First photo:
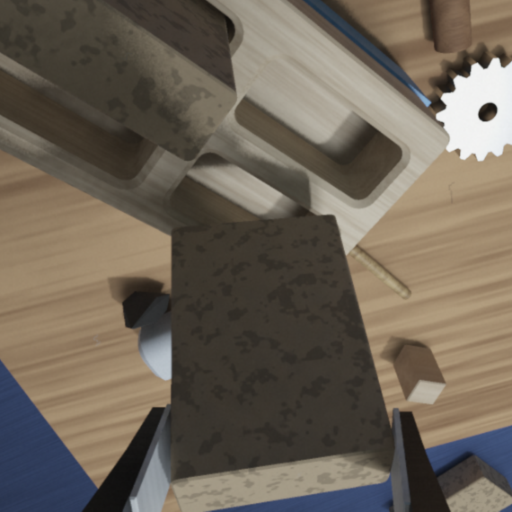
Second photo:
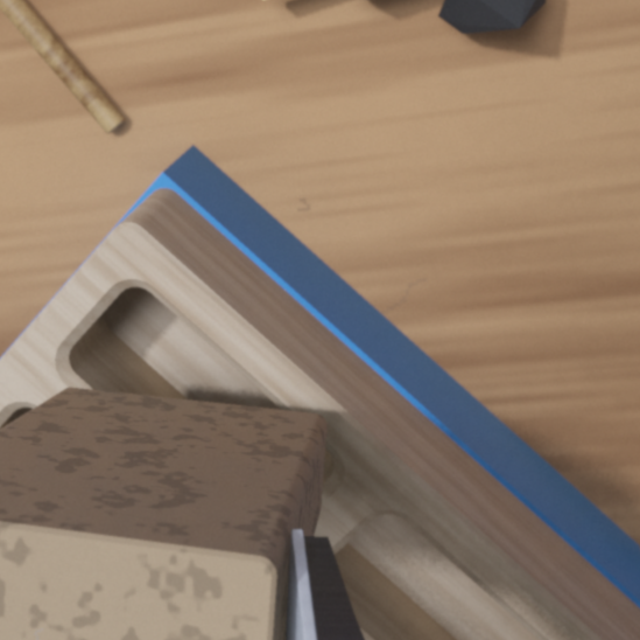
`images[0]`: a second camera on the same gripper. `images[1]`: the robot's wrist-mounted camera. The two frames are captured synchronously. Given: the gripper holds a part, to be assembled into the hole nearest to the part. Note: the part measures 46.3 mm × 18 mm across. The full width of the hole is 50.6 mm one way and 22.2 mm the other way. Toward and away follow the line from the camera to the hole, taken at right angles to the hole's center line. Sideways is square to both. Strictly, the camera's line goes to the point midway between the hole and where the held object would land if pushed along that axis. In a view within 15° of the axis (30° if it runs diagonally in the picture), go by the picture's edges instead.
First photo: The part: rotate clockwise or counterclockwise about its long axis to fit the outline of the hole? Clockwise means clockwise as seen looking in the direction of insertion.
clockwise
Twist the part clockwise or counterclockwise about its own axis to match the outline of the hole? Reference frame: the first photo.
clockwise
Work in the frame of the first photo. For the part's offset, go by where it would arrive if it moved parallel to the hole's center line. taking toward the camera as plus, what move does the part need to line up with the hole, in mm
-1 mm
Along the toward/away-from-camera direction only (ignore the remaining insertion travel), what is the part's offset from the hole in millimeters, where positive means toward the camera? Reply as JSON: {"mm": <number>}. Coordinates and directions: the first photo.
{"mm": 1}
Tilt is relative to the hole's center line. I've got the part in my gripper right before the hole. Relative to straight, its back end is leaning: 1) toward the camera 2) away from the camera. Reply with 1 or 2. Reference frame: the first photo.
2
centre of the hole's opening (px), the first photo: [256, 220]
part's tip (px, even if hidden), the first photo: [256, 241]
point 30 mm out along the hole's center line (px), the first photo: [265, 279]
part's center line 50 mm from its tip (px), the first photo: [275, 393]
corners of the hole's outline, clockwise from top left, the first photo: [206, 150], [340, 232], [298, 278], [164, 206]
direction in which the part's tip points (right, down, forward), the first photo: [-0.18, -0.73, 0.66]
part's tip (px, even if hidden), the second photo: [188, 451]
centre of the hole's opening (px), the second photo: [197, 416]
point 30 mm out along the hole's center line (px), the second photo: [159, 494]
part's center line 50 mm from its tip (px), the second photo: [111, 547]
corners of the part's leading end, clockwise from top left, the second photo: [64, 388], [324, 416], [317, 516], [58, 484]
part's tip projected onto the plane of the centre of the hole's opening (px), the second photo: [202, 420]
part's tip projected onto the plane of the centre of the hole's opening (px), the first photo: [252, 218]
